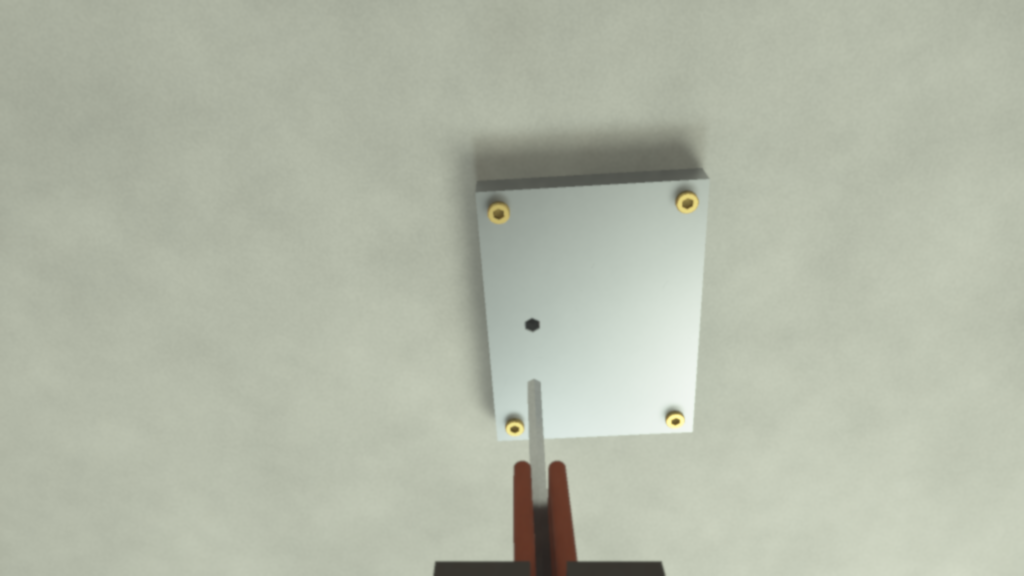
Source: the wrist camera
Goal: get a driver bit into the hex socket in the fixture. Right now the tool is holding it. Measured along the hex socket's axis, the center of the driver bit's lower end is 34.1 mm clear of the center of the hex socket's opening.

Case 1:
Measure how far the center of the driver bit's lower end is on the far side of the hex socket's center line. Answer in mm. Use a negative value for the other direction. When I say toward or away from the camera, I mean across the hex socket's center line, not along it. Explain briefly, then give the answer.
Leading end at (533, 384), hex socket at (532, 325)
Gap along the axis ≈ 34.1 mm
Pushed straight in, it lands at (530, 309)
Its miss has a component of 15.4 px nearer to the camera
Scale that way ≈ 3.14 px/mm
Offset = 15.4 / 3.14 = 4.9 mm
Answer: -4.9
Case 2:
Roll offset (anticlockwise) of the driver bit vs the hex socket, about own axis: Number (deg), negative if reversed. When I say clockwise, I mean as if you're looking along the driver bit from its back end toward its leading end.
-3
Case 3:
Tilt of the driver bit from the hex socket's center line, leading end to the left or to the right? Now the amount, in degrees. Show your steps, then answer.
Leading end at (533, 384)
50 mm back along its center line: (541, 555)
If it were straight, that would be at (541, 555)
The difference has a component of 0.0 px to the left
At about 5.76 px/mm, that's 0.0 / 5.76 = 0.0 mm
Its back end leans asin(0.0 / 50) = 0° that way
Answer: 0°
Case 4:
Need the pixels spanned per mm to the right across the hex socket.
3.6
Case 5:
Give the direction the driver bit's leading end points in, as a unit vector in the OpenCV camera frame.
[0.00, -0.48, 0.88]
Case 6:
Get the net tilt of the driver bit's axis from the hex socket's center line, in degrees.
0
